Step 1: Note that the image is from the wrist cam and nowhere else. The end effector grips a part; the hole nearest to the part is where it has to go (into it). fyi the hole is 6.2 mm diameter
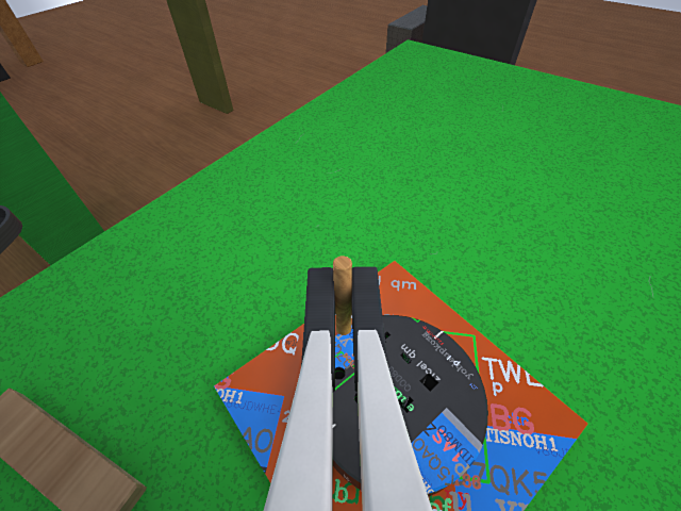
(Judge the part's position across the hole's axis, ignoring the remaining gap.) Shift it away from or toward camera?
Away

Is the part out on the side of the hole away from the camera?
No

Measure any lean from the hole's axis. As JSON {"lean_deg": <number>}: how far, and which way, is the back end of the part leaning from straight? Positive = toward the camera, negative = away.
{"lean_deg": -4}

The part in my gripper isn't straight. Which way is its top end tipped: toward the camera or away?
Away from the camera.

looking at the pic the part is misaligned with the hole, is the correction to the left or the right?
to the left

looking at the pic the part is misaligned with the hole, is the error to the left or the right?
to the right

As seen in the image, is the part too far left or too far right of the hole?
Too far right
